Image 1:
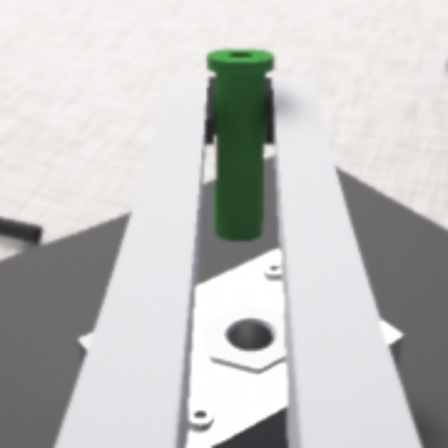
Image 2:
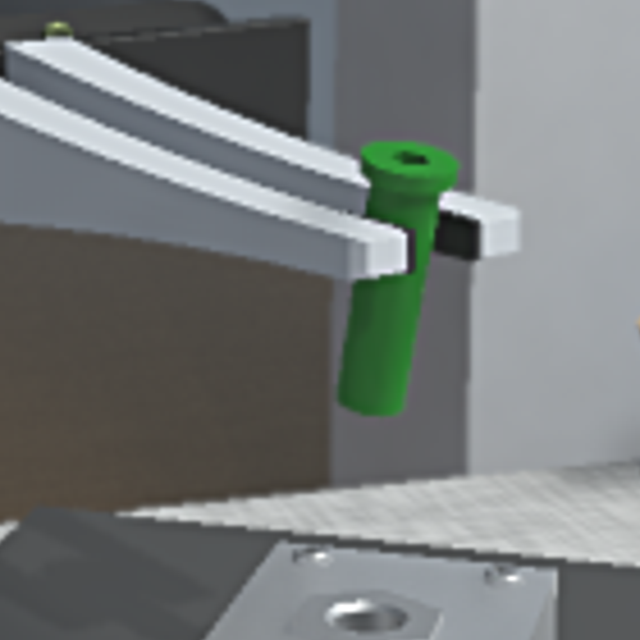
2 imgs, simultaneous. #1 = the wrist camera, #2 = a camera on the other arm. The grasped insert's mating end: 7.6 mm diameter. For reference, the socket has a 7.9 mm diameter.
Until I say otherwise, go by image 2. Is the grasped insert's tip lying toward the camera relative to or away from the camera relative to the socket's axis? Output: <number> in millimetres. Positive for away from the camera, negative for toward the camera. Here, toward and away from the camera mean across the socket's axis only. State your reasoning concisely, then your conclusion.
Image 2: lower end at [369, 400], socket at [366, 617]
Image 1: lower end at [238, 232], socket at [251, 334]
Let g be the gap along the axis, d the offset away from image 2's camera, and s the offset to the right in image 2
s ≈ 0.0 mm
In image 2 it looks 23.7 mm out along the axis: 0.93 g + 0.37 d = 23.7
In image 1 it looks 16.2 mm out along the axis: 0.75 g - 0.52 d + 0.42 s = 16.2
Solving: g = 24.1 mm, d = 3.6 mm
So: 3.6
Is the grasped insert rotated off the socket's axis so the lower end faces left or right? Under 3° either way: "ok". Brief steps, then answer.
Lower end at [369, 400]
20 mm back along its center line: [397, 235]
If it were straight, that would be at [371, 223]
The difference has a component of 25.5 px right
At about 9.39 px/mm, that's 25.5 / 9.39 = 2.7 mm
Its rear end leans asin(2.7 / 20) = 8° that way, so its lower end points left
So: Left
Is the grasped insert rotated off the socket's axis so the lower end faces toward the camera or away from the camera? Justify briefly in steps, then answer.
If it were straight, the grasped insert would be seen about 74° from end-on
It's seen about 64° from end-on
Its rear end leans 74 - 64 = 10° toward the camera, so its lower end points away from the camera
So: Away
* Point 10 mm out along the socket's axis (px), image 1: [251, 290]
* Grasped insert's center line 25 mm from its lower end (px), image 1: [240, 79]
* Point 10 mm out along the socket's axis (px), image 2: [368, 532]
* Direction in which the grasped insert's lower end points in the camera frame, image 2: [-0.09, 0.91, 0.41]
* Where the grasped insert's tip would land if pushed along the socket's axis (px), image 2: [366, 605]
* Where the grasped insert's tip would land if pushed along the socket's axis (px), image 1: [238, 344]
